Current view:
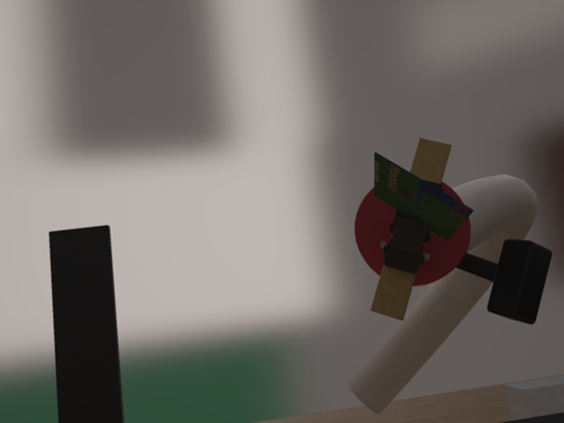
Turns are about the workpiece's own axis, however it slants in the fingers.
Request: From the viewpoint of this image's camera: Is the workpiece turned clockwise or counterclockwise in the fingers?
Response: Clockwise
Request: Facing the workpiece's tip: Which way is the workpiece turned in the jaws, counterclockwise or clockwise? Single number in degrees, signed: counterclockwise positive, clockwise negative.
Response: -17
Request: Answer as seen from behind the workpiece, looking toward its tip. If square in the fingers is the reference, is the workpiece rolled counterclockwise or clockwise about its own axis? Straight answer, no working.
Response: Counterclockwise
